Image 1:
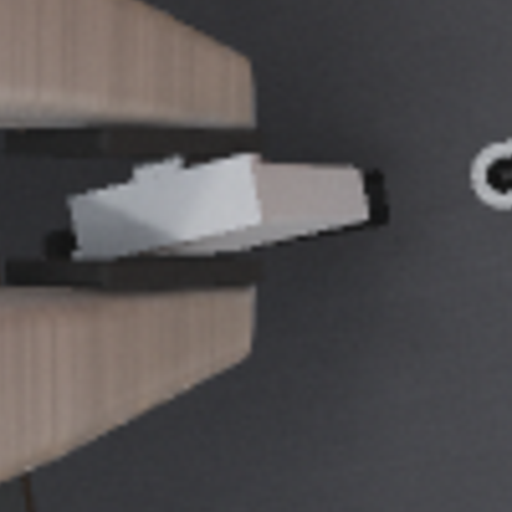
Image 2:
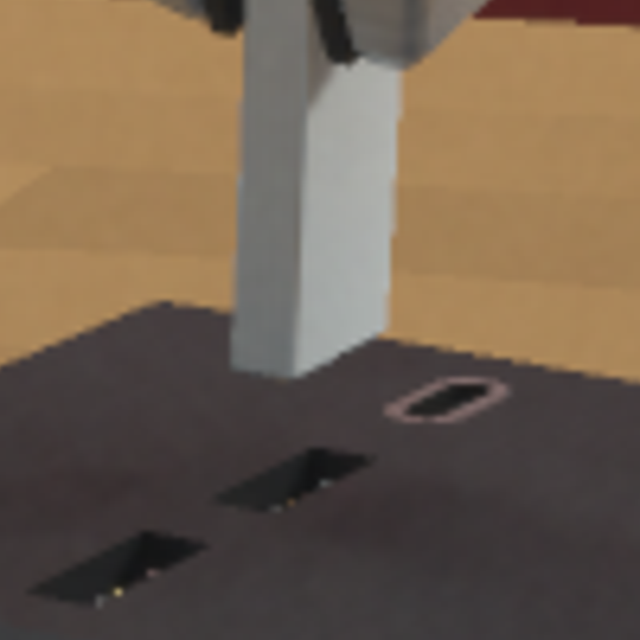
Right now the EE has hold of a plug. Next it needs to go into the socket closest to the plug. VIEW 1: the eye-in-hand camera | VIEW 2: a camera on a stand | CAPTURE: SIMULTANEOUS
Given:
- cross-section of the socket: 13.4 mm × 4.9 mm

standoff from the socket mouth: 8 mm
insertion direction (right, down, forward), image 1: [0.15, 0.04, 0.99]
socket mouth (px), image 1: [315, 209]
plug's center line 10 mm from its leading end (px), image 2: [317, 193]
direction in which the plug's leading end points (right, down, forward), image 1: [0.15, 0.00, 0.99]
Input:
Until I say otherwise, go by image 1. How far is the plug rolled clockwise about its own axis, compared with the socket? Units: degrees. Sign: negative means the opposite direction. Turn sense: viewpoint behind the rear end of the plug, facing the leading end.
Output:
-3
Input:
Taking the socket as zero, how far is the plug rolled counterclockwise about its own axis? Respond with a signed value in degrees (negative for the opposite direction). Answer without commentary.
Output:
+3
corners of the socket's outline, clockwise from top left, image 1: [241, 195], [382, 168], [390, 224], [249, 249]
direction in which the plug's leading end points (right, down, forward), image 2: [-0.05, 0.92, 0.38]
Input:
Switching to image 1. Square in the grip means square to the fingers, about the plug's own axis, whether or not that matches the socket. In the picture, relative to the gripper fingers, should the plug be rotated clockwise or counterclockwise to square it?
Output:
It should be rotated clockwise.
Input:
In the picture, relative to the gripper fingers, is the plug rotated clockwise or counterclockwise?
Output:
It's rotated counterclockwise.
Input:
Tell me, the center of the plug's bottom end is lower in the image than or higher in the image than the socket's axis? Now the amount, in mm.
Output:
0 mm
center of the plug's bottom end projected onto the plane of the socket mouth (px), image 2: [307, 476]
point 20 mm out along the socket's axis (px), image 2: [297, 165]
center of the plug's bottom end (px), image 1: [294, 209]
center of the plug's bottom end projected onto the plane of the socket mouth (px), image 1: [325, 213]
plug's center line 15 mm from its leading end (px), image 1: [229, 210]
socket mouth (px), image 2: [293, 479]
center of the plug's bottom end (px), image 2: [309, 350]
